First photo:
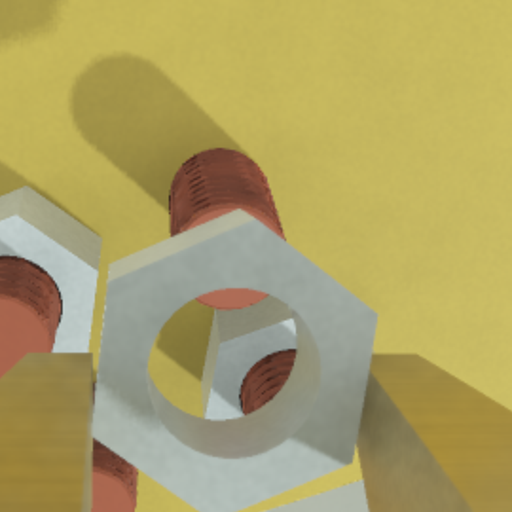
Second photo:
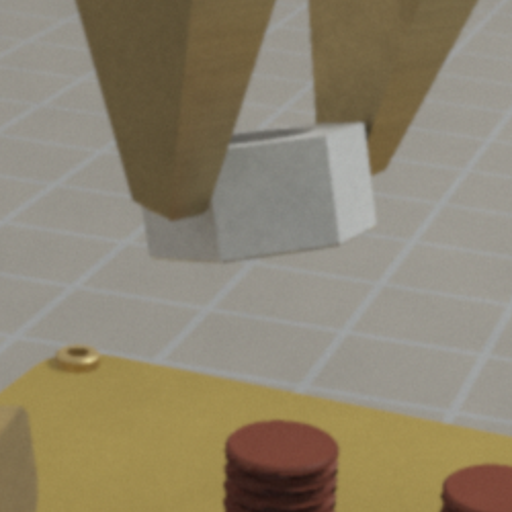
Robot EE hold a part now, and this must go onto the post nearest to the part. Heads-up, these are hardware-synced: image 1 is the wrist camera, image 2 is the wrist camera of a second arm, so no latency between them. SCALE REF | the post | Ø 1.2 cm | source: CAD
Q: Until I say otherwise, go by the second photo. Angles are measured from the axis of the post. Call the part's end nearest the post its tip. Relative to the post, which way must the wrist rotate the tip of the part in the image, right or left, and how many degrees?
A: Left, 10.3 degrees
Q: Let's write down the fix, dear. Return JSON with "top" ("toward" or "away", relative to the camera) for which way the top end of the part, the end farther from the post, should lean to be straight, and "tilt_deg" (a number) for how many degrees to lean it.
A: {"top": "toward", "tilt_deg": 12.4}
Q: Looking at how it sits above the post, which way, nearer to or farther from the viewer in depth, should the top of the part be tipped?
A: Toward the viewer
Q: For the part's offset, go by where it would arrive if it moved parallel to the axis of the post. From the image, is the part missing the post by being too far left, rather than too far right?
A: Yes
